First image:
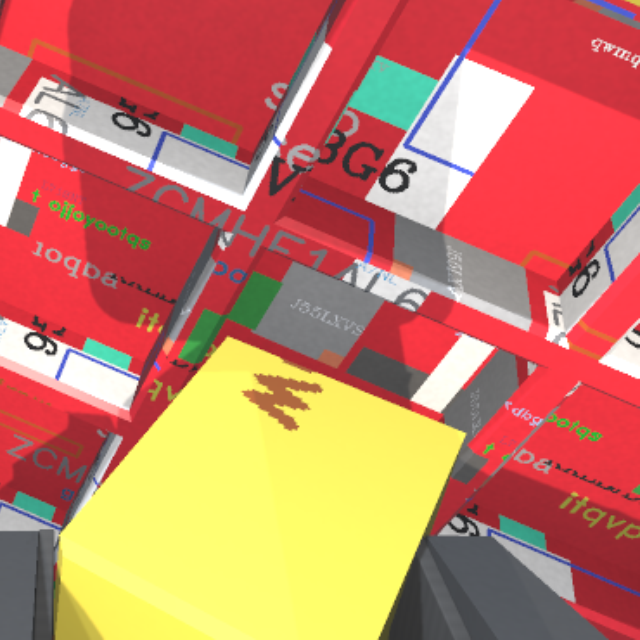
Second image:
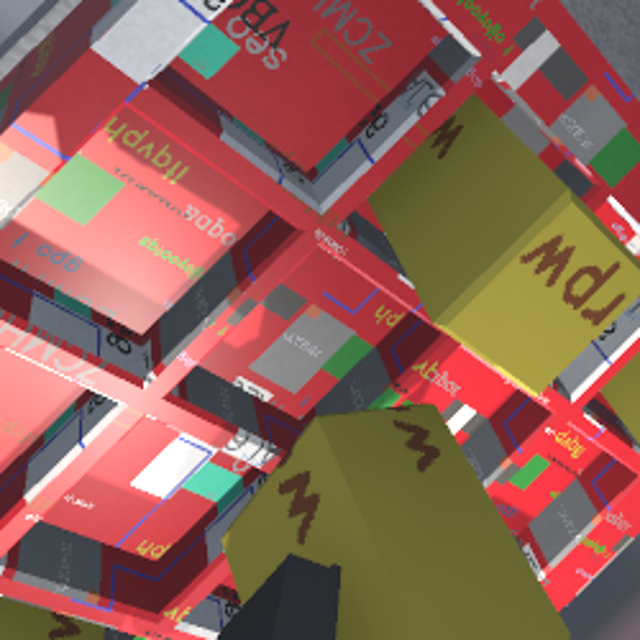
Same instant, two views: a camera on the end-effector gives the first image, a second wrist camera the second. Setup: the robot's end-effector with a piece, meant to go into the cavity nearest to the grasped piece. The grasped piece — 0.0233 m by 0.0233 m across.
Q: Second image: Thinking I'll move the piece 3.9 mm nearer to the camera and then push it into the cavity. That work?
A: Not yet. Swing the piece's back end 8° to the left and 16° nearer to the camera, pivoting on its leading end. Roll it 16° clockwise, as seen from its back end. Then make that move, and push it straight in.
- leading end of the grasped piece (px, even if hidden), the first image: (320,467)
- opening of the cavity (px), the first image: (335,403)
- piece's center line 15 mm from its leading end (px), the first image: (261,566)
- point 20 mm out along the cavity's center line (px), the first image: (321,548)
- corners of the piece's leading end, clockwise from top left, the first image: (238,342), (455,431), (400,590), (208,497)
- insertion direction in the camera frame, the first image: [0.26, -0.57, 0.78]
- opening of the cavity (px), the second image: (316,365)
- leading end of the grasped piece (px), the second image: (331,462)
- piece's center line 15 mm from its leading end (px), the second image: (381,574)
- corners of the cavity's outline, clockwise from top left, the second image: (169,396), (320,248), (444,337), (312,467)
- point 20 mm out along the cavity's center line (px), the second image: (351,479)
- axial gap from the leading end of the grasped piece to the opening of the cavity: 13.6 mm
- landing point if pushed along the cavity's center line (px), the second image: (309,387)
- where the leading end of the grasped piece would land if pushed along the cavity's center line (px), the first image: (330,375)
